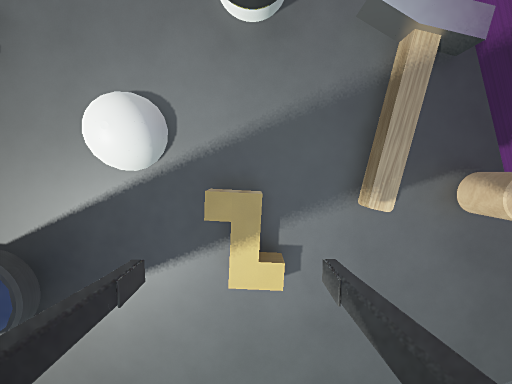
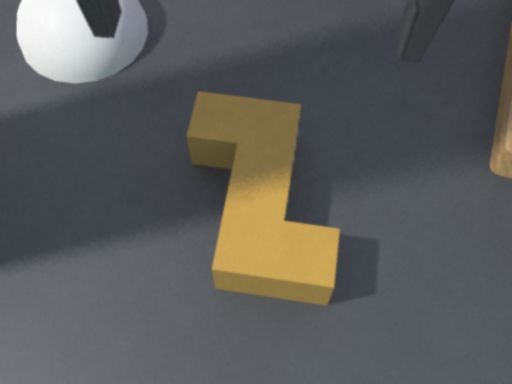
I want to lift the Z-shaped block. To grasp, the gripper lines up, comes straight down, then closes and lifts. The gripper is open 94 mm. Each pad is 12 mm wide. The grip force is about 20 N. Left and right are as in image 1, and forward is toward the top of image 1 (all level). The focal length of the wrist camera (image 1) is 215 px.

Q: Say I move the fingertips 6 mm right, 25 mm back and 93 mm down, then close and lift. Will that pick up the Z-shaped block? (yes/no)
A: yes

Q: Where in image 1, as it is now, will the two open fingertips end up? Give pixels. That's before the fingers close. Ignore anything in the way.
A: (200, 251) and (296, 250)
